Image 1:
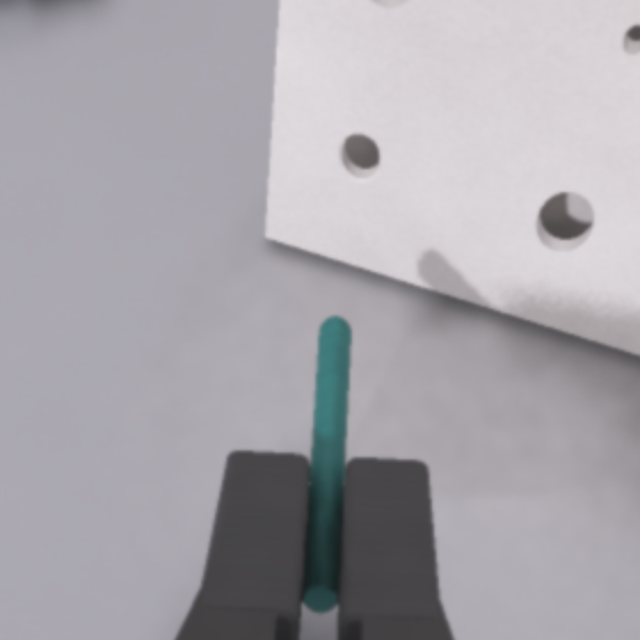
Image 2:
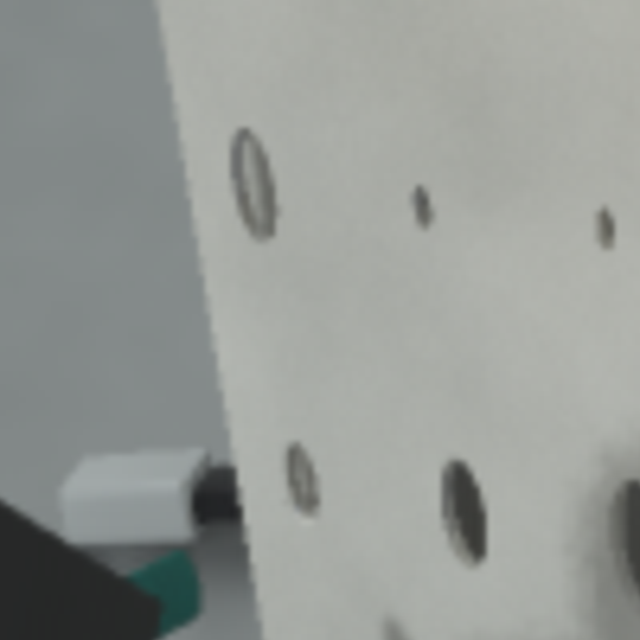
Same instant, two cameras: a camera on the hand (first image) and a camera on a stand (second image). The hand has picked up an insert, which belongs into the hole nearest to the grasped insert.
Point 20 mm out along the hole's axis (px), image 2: [172, 533]
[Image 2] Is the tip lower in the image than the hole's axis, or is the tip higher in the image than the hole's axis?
Lower
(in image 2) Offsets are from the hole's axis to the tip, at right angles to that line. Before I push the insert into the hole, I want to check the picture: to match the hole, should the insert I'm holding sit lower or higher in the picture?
higher
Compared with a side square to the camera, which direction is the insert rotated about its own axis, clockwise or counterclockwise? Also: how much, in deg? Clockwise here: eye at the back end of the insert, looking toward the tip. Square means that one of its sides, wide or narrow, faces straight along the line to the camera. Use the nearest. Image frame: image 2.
Can't tell exactly from this view: somewhere between 35 deg clockwise and 1 deg clockwise. A closer look or another angle would help.
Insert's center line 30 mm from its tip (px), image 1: [322, 557]
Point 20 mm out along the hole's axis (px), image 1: [311, 285]
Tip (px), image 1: [335, 332]
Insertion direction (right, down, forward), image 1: [0.29, -0.86, 0.43]
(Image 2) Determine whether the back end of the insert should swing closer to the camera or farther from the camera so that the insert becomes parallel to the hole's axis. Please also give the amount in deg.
Farther, 15 deg
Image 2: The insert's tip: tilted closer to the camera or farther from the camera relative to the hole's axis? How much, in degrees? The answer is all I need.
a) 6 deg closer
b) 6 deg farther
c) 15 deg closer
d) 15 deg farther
d
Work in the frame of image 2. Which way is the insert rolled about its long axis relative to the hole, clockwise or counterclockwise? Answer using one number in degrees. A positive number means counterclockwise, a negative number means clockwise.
3
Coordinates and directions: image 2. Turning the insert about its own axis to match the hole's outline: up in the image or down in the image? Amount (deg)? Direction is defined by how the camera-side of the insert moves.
Down, 3 deg
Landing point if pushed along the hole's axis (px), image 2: [331, 525]
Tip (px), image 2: [186, 584]
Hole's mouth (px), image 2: [300, 482]
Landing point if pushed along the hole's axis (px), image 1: [388, 189]
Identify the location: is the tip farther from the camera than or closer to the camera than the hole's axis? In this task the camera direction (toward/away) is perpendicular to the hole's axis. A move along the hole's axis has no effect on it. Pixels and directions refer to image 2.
Closer
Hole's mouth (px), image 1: [359, 158]
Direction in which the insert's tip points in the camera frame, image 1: [0.04, -0.89, 0.46]
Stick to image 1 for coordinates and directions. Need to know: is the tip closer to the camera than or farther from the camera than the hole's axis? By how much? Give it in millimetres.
Farther, 4.1 mm
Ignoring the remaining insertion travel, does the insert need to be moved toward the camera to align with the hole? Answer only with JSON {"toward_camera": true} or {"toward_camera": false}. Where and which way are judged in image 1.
{"toward_camera": true}
